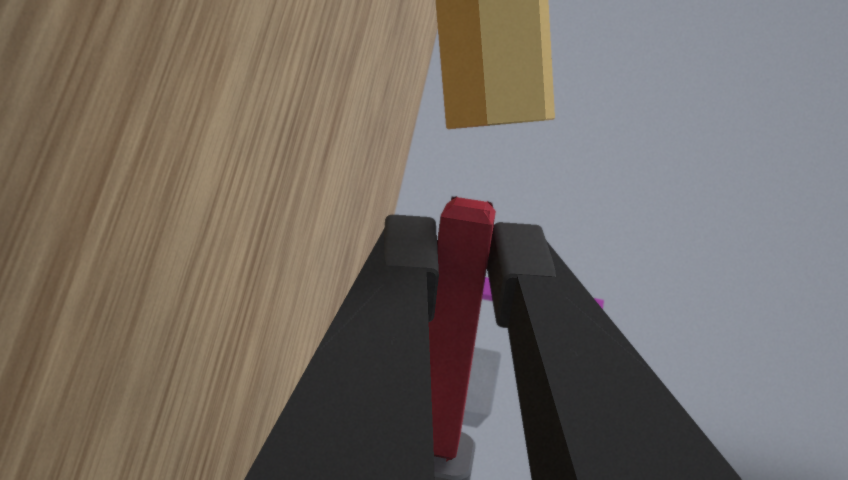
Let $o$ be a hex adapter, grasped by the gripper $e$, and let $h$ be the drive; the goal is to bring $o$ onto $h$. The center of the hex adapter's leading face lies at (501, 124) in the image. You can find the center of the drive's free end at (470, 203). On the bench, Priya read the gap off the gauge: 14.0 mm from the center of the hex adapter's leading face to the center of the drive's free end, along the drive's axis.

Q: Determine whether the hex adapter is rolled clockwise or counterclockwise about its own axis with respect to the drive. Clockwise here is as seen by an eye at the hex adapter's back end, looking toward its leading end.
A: Clockwise
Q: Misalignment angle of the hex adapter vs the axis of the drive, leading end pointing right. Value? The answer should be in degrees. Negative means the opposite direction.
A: +13
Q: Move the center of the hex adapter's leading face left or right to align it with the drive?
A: Left
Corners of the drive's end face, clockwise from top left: (452, 194), (492, 201), (489, 212), (446, 205)
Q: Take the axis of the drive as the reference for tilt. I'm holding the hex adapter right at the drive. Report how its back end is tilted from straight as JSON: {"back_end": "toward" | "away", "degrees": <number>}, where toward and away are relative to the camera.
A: {"back_end": "away", "degrees": 9}
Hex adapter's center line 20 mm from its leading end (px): (493, 10)
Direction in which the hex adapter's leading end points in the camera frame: [0.09, 0.98, 0.18]
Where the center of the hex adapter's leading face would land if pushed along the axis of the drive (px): (490, 197)
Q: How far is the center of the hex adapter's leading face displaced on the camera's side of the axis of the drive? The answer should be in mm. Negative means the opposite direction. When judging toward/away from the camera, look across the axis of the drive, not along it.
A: -5.6
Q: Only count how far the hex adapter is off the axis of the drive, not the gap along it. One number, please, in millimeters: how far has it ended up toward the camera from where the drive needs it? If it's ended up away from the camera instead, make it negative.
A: -5.6 mm
